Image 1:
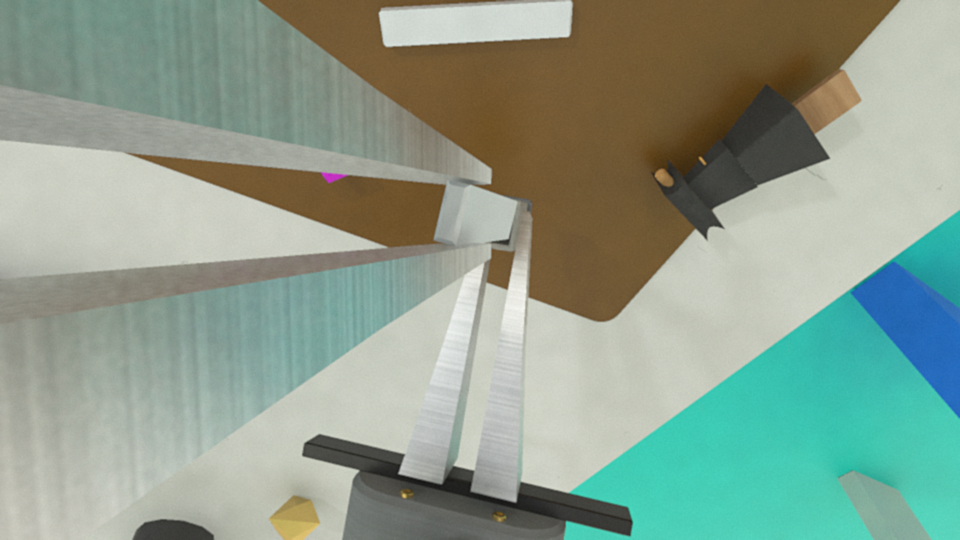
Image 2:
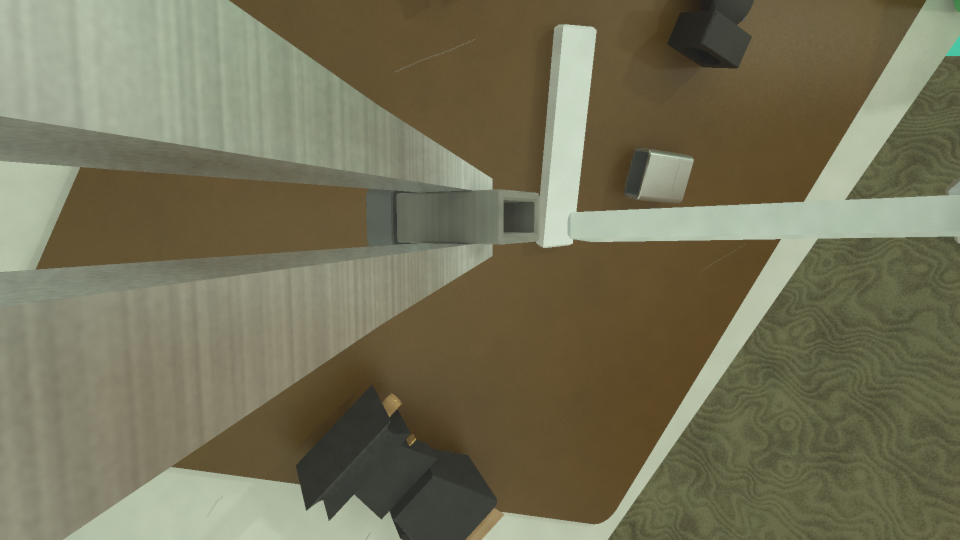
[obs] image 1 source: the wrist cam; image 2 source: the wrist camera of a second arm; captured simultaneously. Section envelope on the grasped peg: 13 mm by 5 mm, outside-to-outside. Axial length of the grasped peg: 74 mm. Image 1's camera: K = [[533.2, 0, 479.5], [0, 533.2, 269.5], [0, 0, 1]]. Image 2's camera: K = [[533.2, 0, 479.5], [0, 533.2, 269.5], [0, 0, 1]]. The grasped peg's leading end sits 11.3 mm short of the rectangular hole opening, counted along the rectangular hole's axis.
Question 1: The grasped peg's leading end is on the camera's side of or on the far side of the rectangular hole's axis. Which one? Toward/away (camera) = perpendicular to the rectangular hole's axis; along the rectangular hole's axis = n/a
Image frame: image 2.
Far side
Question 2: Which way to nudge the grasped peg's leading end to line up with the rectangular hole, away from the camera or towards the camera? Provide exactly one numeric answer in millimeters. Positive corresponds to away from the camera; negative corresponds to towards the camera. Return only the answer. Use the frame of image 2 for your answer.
-2.5
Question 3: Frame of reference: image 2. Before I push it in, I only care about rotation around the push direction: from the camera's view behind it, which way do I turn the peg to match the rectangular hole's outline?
Counterclockwise
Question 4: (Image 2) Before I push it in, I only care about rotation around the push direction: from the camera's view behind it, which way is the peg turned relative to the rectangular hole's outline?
Clockwise
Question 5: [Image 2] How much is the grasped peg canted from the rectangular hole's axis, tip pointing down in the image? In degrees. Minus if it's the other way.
2
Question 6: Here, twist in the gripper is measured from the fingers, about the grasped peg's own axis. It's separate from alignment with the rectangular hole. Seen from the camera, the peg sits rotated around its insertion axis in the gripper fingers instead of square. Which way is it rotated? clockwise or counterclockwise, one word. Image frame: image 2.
clockwise
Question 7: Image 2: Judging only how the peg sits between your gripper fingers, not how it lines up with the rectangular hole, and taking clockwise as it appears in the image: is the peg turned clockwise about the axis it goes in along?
Yes
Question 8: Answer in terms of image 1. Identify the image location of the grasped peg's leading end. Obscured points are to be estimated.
[506, 218]
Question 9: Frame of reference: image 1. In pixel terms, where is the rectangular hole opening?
[502, 224]
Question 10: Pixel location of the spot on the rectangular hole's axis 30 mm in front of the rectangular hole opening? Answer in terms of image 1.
[490, 225]
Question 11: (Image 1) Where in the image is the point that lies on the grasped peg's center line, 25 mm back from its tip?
[493, 217]
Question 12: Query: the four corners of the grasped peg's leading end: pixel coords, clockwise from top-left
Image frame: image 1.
[505, 201], [514, 203], [506, 235], [497, 233]
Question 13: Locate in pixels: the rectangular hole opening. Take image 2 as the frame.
[521, 217]
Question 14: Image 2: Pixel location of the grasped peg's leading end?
[577, 228]
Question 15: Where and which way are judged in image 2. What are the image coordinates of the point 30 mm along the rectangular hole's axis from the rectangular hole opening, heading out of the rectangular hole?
[671, 215]
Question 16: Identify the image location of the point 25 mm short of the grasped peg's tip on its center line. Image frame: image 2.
[711, 224]
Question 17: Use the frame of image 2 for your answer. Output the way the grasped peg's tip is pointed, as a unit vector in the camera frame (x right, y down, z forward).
[-0.86, -0.01, 0.50]
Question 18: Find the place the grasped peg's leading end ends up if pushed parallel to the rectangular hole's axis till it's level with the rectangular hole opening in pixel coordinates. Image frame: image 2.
[526, 227]
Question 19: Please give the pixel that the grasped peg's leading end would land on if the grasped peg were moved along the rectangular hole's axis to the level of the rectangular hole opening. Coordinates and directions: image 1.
[510, 218]
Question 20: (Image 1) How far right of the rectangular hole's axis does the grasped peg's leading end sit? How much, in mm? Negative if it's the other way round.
2.6
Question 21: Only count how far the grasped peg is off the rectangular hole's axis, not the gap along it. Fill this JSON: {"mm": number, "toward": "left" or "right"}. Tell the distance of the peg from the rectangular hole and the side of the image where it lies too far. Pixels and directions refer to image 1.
{"mm": 2.6, "toward": "right"}
